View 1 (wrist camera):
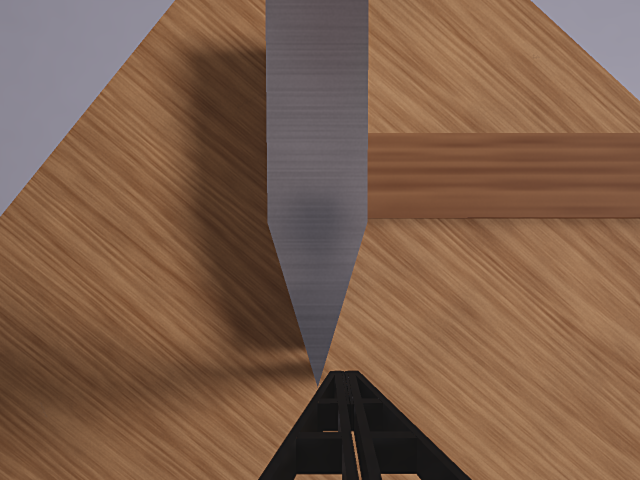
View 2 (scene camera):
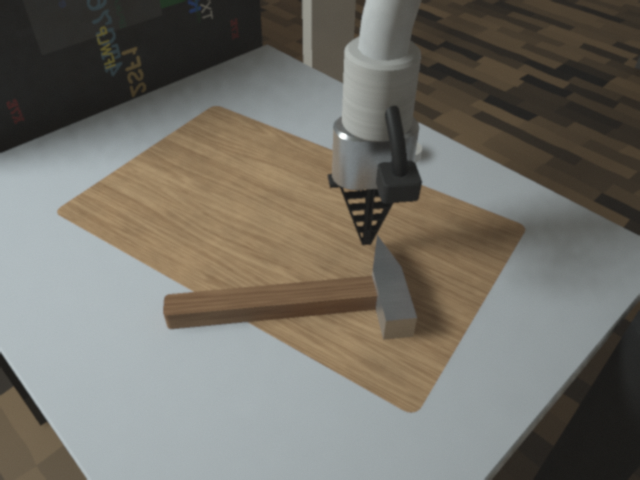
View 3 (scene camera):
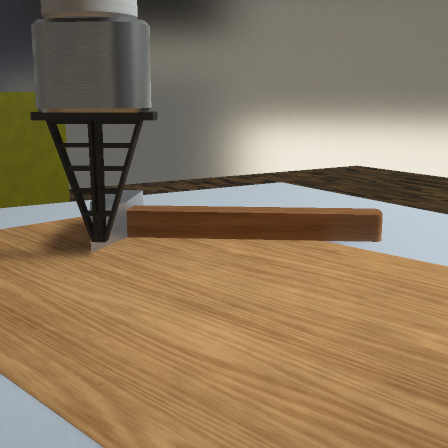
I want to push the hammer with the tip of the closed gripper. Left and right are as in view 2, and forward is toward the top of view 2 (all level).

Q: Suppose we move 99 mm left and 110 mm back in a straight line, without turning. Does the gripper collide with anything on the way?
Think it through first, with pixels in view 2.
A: Path of the gripper's tip: (365, 242) to (276, 317)
Height above the table: 11 mm to 11 mm
After 89 mm, a finger hits the hammer at (311, 281).
Answer: Yes.
